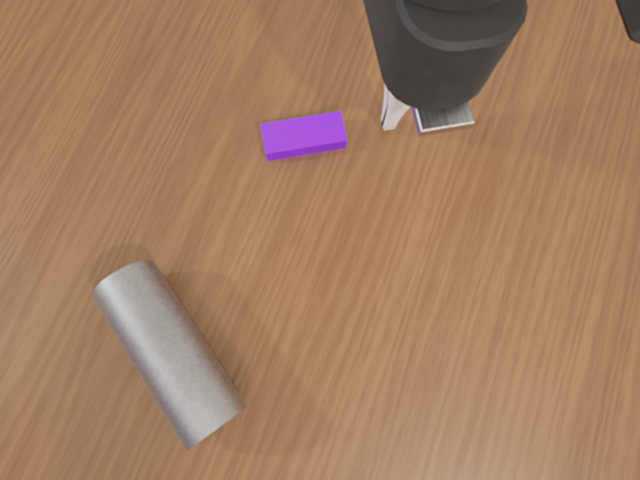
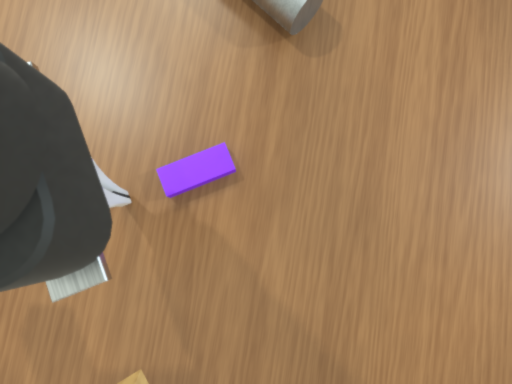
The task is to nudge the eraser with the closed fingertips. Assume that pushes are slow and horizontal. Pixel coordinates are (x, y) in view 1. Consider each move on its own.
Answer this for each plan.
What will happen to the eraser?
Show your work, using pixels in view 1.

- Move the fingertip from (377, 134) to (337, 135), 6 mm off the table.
Center of mass: (303, 136)
The line of the push goes through the center of mass.
That leaves almost no lever to turn it.
Answer: It slides along with almost no turn.

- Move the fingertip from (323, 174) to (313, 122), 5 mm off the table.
Center of mass: (303, 136)
Looking along the push, its line passes 7 mm right of the center of mass.
Pushing on the right turns it counterclockwise.
Answer: It slides, and turns counterclockwise by about 40° (seen from above).

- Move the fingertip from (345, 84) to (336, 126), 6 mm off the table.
Center of mass: (303, 136)
Looking along the push, its line passes 19 mm left of the center of mass.
Pushing on the left turns it clockwise.
Answer: It slides, and turns clockwise by about 20° (seen from above).

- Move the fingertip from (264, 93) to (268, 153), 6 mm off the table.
Center of mass: (303, 136)
Looking along the push, its line passes 23 mm right of the center of mass.
Pushing on the right turns it counterclockwise.
Answer: It slides, and turns counterclockwise by about 35° (seen from above).

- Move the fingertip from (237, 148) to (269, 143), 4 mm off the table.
Center of mass: (303, 136)
The line of the push goes through the center of mass.
That leaves almost no lever to turn it.
Answer: It slides along with almost no turn.
